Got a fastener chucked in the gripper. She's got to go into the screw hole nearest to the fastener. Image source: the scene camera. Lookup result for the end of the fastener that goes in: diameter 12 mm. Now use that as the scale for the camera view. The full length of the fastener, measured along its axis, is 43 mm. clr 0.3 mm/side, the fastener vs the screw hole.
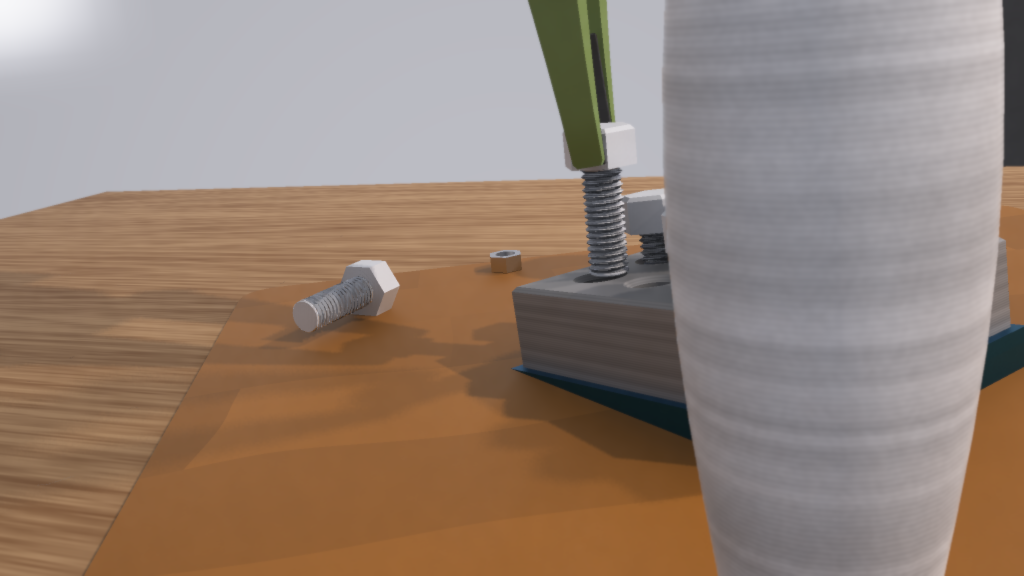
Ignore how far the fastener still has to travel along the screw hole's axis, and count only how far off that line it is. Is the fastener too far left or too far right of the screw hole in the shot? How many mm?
Right, 3 mm

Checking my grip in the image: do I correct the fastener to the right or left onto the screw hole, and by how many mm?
Left, 3 mm

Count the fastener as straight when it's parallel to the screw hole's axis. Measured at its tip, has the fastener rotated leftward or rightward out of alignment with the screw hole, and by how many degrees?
Leftward, 3°

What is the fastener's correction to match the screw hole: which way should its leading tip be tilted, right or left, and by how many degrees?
Right, 3 degrees

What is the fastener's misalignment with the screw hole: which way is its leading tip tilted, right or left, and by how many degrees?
Left, 3 degrees

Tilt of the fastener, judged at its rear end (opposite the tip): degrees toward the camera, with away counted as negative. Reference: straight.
4°

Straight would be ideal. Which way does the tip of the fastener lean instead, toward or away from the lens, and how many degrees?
Away from the lens, 4°

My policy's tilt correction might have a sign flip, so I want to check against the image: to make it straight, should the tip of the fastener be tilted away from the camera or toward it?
The tip should be tilted toward the camera.
